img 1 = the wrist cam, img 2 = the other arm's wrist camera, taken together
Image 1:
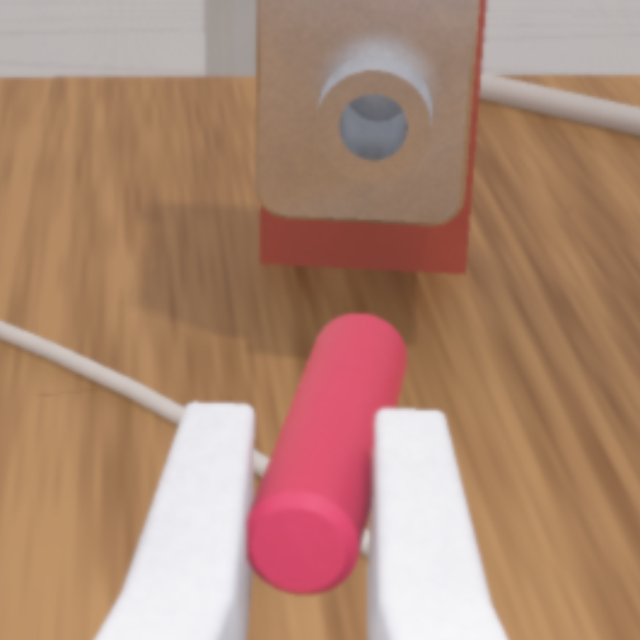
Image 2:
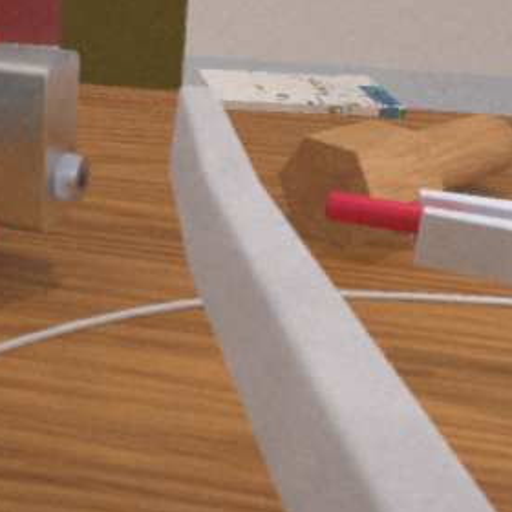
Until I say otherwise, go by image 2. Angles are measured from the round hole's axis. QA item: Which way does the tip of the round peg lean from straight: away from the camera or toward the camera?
The tip leans 5° away from the camera.

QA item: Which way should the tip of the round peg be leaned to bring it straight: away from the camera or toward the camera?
The tip should be leaned 5° toward the camera.

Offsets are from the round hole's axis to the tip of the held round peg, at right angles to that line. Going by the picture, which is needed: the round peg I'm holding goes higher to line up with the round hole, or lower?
lower

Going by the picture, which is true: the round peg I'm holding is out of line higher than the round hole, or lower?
higher
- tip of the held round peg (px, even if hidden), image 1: (361, 353)
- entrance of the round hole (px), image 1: (373, 127)
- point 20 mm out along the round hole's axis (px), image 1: (367, 175)
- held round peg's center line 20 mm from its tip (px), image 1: (332, 444)
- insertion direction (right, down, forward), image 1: [0.07, -0.48, 0.87]
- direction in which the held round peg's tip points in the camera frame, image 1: [0.15, -0.44, 0.89]
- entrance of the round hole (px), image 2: (82, 179)
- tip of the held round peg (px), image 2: (327, 205)
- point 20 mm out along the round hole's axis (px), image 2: (136, 188)
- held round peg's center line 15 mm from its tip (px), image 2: (377, 213)
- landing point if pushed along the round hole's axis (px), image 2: (84, 166)
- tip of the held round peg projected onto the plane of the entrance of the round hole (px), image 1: (388, 99)

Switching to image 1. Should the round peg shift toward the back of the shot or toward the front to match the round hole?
Toward the back

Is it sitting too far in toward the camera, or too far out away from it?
Too far in toward the camera
